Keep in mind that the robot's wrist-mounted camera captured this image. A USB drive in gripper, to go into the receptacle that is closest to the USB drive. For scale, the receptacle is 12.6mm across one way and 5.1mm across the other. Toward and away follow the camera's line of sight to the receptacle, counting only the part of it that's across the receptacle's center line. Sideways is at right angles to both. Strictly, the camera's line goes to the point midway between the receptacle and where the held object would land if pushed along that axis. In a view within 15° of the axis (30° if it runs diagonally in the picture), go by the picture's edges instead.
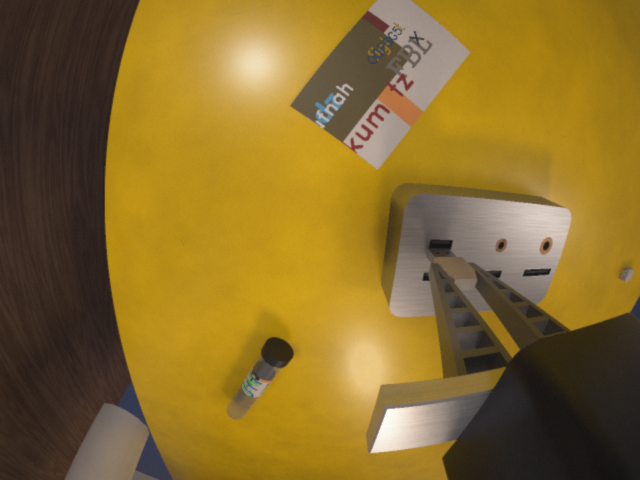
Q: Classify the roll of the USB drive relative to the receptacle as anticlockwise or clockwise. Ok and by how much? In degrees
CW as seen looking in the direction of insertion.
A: 0.2° anticlockwise
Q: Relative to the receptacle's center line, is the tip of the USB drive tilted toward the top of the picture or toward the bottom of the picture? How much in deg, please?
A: 0.5° down
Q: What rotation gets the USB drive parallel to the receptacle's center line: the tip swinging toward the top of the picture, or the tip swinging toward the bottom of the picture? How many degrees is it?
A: 0.5° up
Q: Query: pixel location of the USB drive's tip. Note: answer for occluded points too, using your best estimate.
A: (437, 252)
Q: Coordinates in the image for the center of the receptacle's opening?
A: (441, 244)
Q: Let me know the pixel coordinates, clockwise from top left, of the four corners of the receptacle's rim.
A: (430, 239), (453, 240), (451, 249), (428, 249)
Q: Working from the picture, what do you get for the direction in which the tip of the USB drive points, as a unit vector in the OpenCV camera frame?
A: [-0.02, -0.39, 0.92]
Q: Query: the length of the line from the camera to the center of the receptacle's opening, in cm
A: 14.0 cm
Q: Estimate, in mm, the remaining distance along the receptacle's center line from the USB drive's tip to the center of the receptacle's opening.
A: 0 mm
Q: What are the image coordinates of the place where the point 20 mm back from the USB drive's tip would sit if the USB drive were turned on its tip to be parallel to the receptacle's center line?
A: (454, 272)
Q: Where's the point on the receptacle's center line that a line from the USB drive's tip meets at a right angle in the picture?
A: (441, 244)
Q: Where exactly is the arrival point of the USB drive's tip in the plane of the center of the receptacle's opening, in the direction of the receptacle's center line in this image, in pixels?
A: (437, 252)
